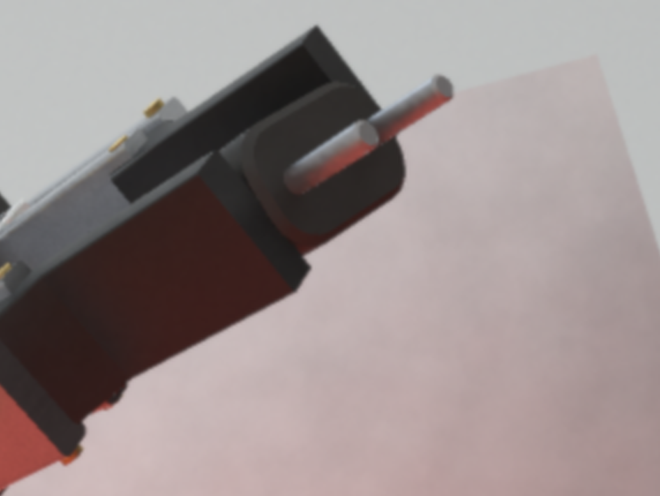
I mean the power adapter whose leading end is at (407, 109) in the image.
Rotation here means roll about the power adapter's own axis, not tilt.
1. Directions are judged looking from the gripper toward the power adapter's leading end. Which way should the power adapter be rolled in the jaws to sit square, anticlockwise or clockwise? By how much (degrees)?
clockwise, 14°
